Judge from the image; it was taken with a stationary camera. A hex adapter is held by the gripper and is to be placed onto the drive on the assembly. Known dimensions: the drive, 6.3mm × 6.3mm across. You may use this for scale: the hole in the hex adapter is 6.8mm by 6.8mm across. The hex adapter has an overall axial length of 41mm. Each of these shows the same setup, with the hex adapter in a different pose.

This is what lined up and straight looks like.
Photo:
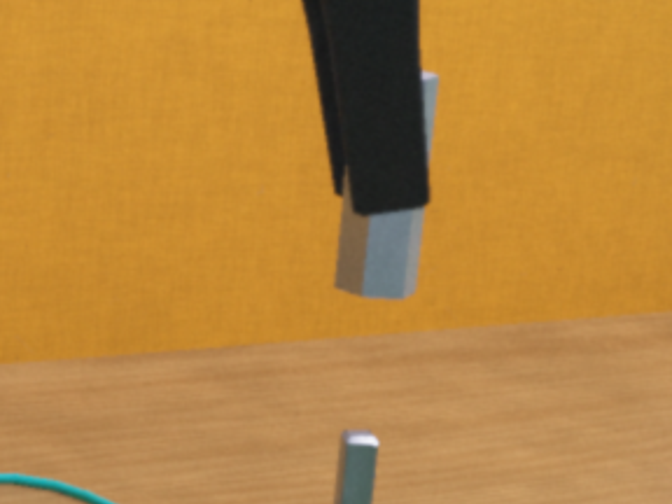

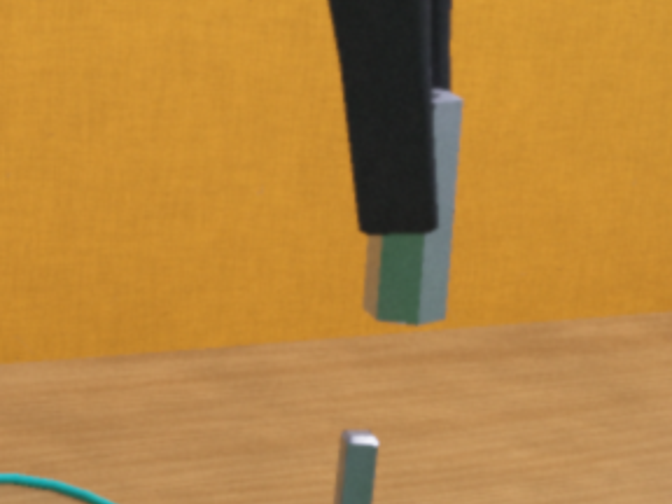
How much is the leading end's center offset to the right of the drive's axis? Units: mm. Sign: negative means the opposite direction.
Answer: +5.9
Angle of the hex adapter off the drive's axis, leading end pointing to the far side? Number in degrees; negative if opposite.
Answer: +2.4
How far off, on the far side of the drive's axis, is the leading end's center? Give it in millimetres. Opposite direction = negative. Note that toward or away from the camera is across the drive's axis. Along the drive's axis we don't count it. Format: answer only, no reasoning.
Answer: -7.2
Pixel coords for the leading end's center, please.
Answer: (403, 315)
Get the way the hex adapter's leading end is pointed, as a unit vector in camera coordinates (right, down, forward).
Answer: [-0.11, 0.93, 0.35]

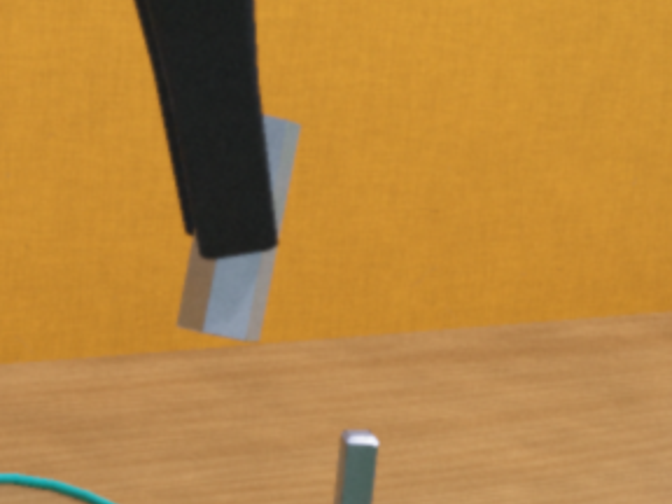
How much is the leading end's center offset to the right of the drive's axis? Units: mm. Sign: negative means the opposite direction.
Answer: -28.2
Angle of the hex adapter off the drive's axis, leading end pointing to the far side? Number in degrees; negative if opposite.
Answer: -11.3
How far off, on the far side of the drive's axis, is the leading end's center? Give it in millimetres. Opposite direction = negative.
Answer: -4.6
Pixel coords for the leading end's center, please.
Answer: (217, 334)
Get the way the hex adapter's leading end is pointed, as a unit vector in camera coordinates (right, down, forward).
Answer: [-0.21, 0.97, 0.10]

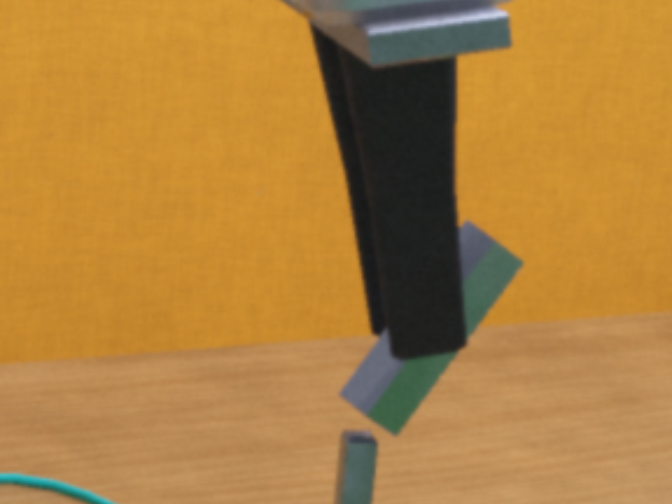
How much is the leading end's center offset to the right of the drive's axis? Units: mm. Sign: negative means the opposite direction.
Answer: +1.2
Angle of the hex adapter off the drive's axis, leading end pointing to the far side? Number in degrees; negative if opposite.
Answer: -10.5
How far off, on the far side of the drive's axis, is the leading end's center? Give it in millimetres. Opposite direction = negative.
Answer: -1.1
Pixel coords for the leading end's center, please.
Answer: (368, 415)
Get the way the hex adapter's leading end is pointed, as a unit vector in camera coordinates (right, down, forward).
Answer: [-0.60, 0.80, 0.05]

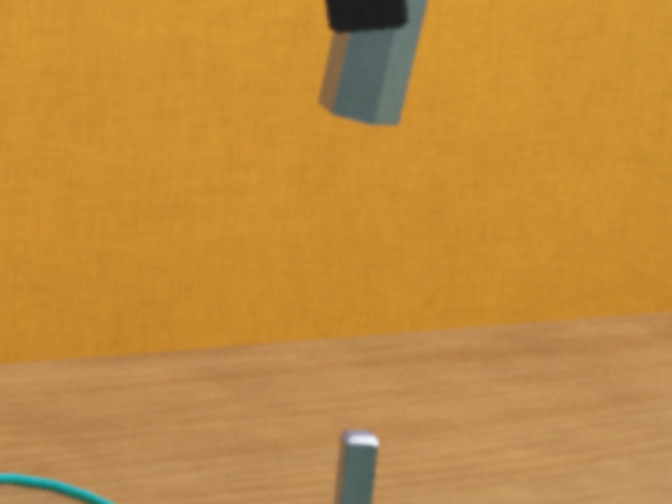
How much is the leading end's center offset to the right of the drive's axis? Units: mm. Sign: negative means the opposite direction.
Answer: -6.4
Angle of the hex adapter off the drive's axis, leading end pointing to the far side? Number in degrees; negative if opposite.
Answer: +2.2
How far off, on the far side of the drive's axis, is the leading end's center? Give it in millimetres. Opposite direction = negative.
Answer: +6.2
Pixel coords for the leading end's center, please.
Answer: (358, 115)
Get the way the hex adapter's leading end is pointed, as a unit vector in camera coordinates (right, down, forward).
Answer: [-0.26, 0.91, 0.32]

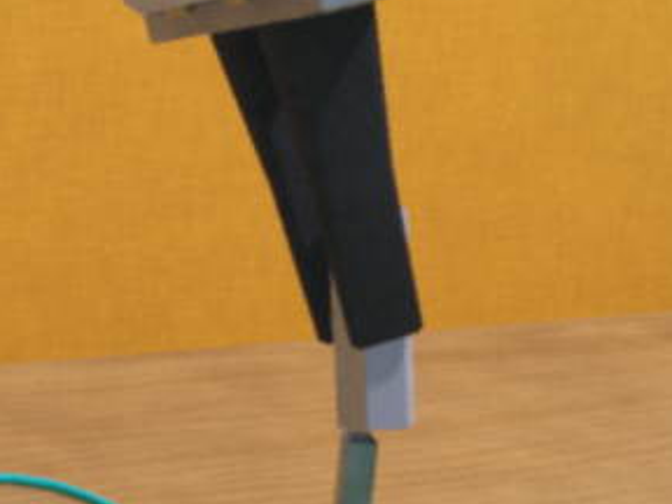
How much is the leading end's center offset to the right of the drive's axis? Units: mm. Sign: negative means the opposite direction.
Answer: +3.0
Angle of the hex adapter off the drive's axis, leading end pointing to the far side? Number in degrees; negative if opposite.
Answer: -9.4
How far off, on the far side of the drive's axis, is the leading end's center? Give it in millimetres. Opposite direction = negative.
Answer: -1.6
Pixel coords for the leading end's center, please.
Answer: (376, 427)
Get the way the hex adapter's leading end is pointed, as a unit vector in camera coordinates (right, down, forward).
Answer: [0.02, 0.99, 0.16]

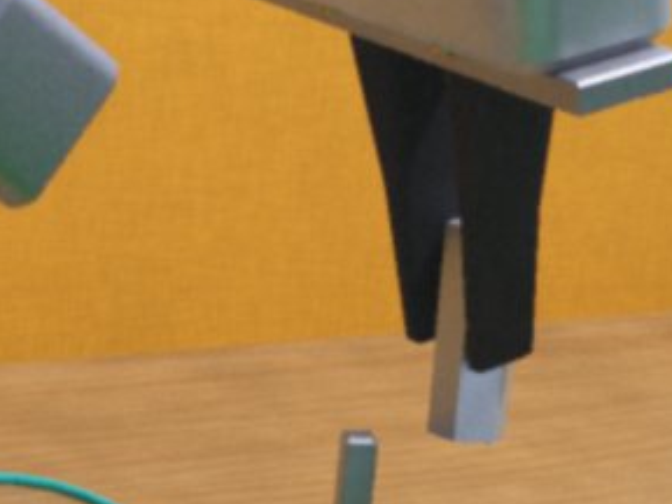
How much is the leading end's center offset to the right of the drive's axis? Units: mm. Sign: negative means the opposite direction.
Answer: +20.3
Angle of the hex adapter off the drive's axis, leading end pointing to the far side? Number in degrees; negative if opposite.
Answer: -3.4
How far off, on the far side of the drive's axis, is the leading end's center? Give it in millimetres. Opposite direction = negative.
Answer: +5.2
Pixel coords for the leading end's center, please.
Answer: (465, 435)
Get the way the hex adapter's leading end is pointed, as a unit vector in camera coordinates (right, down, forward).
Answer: [-0.12, 0.96, 0.25]
